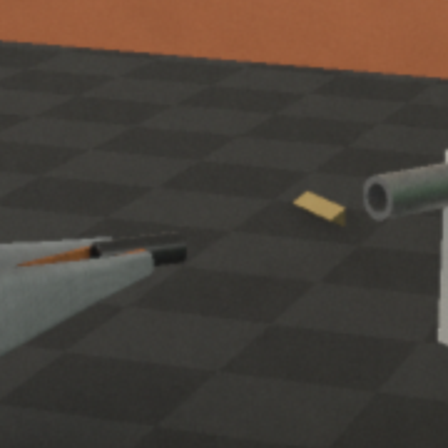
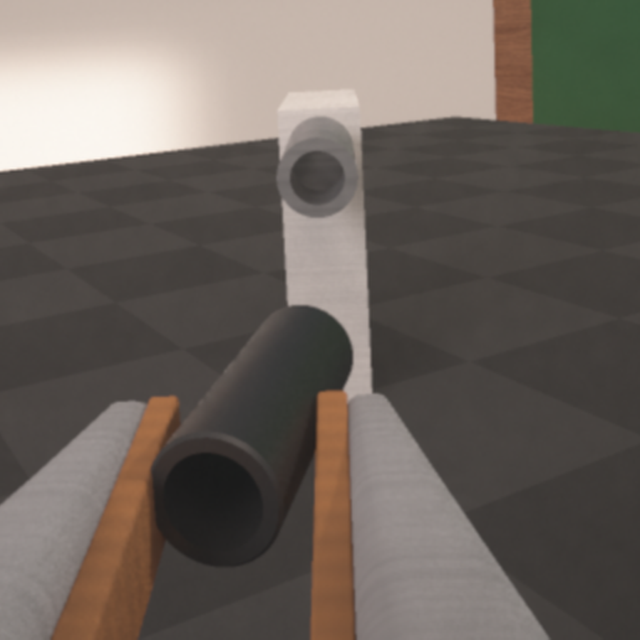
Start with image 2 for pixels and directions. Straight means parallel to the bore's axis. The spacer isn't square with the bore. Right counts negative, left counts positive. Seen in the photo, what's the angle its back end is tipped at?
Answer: 11°
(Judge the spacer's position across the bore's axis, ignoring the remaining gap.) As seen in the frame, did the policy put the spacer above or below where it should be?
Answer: Below
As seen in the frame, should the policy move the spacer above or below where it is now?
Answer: Above
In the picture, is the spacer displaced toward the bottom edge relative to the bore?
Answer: Yes
